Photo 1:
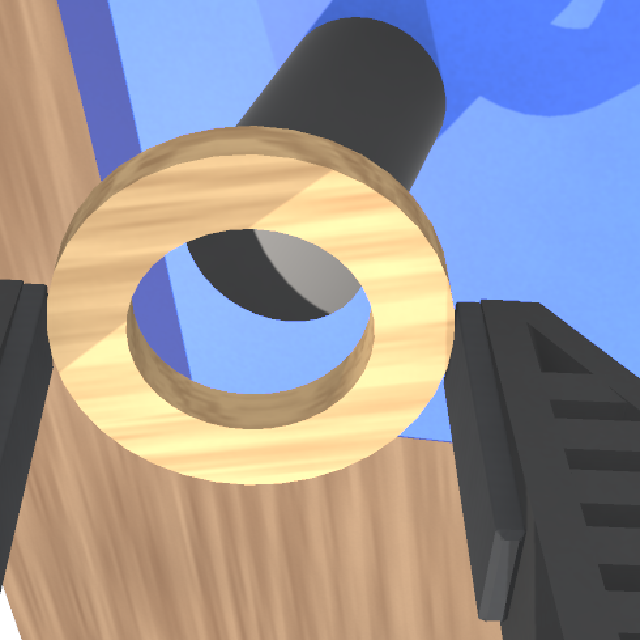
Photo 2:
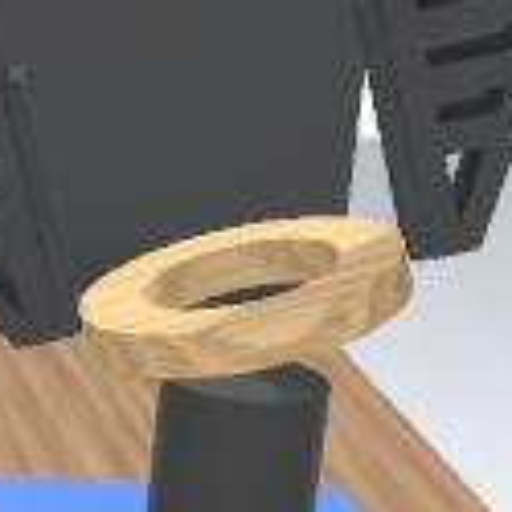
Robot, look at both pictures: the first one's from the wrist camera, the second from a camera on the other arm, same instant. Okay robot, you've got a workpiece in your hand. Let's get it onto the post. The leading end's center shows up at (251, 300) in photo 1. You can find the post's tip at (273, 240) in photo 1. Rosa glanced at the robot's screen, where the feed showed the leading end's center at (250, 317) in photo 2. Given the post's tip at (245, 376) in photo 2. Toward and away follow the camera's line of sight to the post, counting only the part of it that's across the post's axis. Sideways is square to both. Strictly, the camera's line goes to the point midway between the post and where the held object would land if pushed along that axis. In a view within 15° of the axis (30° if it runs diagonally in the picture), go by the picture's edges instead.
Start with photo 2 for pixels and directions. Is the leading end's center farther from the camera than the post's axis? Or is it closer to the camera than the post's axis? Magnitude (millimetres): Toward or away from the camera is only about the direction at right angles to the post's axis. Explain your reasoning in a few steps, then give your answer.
Photo 2: leading end at (250, 317), post at (245, 376)
Photo 1: leading end at (251, 300), post at (273, 240)
Let g be the gap along the axis, d the offset away from photo 2's camera, and s the offset to the right in photo 2
s ≈ -0.3 mm
In photo 2 it looks 6.1 mm out along the axis: 0.96 g + 0.29 d = 6.1
In photo 1 it looks 5.4 mm out along the axis: 0.61 g + 0.75 d + 0.25 s = 5.4
Solving: g = 5.5 mm, d = 2.8 mm
So: farther, 2.8 mm
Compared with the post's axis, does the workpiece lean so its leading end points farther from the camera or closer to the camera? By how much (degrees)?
farther, 4°
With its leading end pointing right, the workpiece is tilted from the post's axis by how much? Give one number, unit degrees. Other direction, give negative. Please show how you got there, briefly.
Leading end at (250, 317)
10 mm back along its center line: (229, 226)
If it were straight, that would be at (261, 224)
The difference has a component of 30.9 px left
At about 9.88 px/mm, that's 30.9 / 9.88 = 3.1 mm
Its rear end leans asin(3.1 / 10) = 18° that way, so its leading end points right
So: 18
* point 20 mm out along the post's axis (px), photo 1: (188, 376)
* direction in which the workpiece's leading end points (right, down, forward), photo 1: [0.02, -0.60, 0.80]
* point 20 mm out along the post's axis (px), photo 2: (268, 187)
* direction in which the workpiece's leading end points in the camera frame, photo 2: [0.23, 0.94, 0.24]
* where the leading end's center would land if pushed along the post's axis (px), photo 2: (244, 367)
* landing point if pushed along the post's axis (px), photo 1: (272, 267)
